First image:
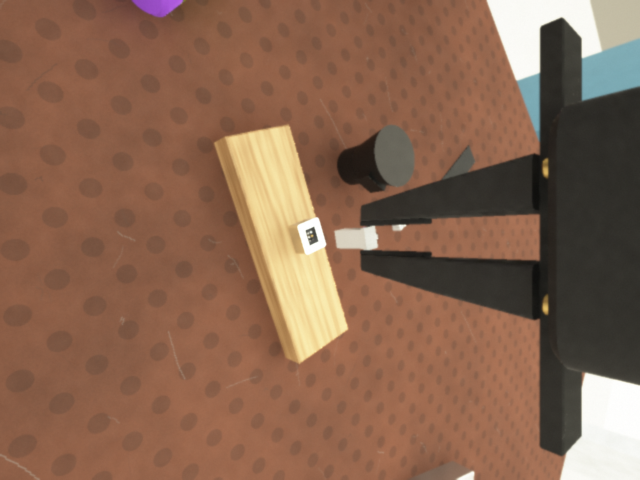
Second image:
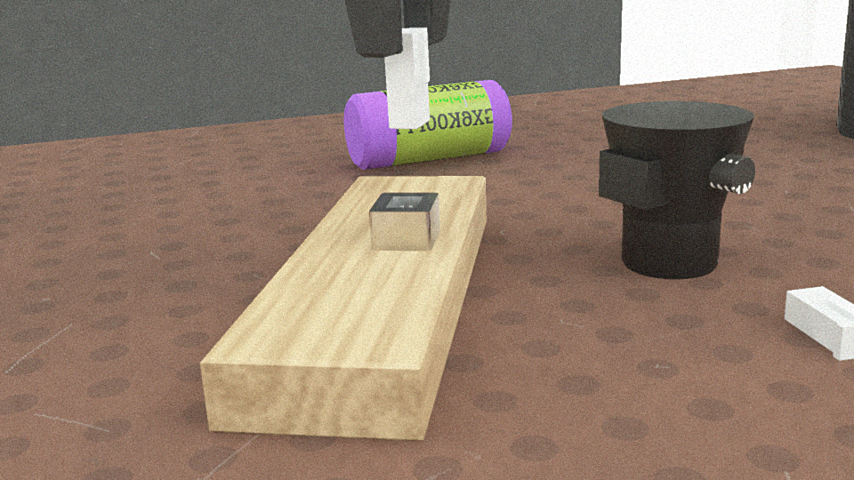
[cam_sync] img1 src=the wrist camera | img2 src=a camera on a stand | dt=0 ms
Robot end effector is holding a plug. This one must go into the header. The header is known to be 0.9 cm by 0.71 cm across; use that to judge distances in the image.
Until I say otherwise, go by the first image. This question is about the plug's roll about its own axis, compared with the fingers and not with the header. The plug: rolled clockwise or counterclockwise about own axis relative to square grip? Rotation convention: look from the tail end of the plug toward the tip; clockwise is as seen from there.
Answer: counterclockwise
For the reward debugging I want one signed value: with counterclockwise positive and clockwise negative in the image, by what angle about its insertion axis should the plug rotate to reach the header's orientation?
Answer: 9°
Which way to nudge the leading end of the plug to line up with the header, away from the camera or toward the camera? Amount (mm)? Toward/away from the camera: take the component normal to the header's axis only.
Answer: toward, 3 mm
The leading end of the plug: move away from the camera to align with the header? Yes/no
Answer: no
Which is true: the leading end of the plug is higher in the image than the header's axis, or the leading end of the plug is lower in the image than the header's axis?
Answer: lower
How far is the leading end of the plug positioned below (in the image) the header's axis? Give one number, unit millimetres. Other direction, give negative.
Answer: 2
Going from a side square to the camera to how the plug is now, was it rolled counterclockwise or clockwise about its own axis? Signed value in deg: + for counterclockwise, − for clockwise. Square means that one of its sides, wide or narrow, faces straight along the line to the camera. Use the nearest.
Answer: 10
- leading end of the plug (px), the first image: (340,238)
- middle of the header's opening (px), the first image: (312,235)
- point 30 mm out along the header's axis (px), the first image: (352,234)
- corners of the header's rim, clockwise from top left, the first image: (304,229), (314,225), (319,241), (309,246)
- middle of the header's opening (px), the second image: (404,201)
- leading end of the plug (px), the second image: (409,125)
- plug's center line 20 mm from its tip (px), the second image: (404,32)
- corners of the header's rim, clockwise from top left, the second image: (393,196), (422,196), (416,207), (385,207)
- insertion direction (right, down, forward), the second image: [0.04, 0.95, 0.32]
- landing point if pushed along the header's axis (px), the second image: (413,205)
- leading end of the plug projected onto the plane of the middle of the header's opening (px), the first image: (316,238)
